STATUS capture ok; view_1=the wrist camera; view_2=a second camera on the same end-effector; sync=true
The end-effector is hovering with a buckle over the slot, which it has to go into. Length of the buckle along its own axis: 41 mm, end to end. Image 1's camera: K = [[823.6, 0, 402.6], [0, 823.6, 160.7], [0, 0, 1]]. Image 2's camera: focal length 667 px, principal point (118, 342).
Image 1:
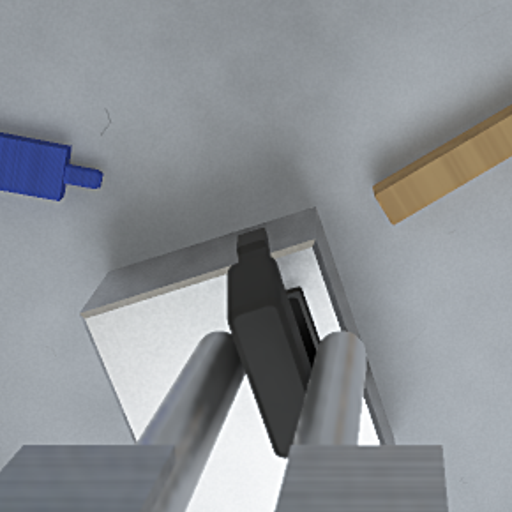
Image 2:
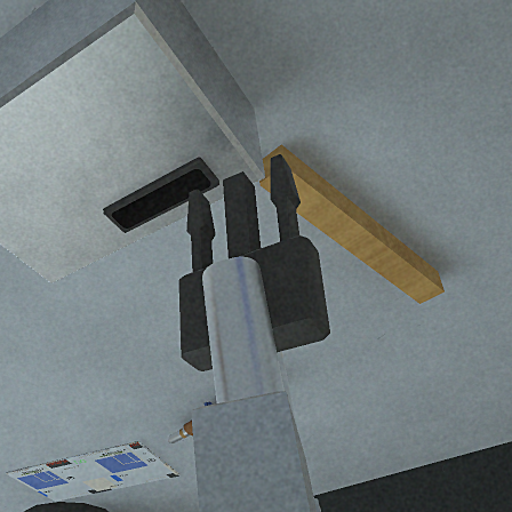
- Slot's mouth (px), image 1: (300, 352)
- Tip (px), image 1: (266, 279)
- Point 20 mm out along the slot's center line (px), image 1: (298, 397)
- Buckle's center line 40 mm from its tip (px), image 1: (278, 379)
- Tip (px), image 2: (238, 181)
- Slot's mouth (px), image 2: (159, 200)
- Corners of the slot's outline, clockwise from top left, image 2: (109, 214), (198, 167), (213, 185), (125, 229)
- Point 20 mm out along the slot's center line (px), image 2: (162, 263)
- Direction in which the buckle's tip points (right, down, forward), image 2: [0.02, -0.89, 0.46]
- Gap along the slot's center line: 7.0 mm
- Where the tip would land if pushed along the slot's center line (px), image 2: (235, 159)
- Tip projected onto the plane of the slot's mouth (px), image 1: (268, 267)

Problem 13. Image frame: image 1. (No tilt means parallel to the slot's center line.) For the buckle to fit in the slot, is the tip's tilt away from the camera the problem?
No

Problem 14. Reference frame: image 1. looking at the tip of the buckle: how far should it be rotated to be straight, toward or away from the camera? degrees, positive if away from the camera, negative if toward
+2°

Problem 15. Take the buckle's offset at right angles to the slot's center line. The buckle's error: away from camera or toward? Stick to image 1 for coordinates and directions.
Toward the camera.

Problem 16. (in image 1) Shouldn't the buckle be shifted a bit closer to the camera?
No

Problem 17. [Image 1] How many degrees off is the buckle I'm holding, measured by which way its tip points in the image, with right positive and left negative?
-6°

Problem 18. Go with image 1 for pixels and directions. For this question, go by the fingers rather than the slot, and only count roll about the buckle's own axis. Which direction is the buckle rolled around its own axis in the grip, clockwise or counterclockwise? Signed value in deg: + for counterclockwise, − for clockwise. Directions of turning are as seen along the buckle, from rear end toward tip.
14

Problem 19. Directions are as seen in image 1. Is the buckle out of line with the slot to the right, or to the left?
left

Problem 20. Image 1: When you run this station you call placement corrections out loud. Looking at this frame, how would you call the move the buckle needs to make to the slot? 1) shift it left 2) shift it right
2

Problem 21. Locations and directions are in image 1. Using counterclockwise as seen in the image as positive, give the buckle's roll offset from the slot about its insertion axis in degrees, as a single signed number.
-2

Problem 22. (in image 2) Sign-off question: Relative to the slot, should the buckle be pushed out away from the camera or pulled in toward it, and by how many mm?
Out away from the camera, 9.8 mm

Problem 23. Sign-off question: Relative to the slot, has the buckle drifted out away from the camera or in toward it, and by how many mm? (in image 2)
In toward the camera, 9.8 mm
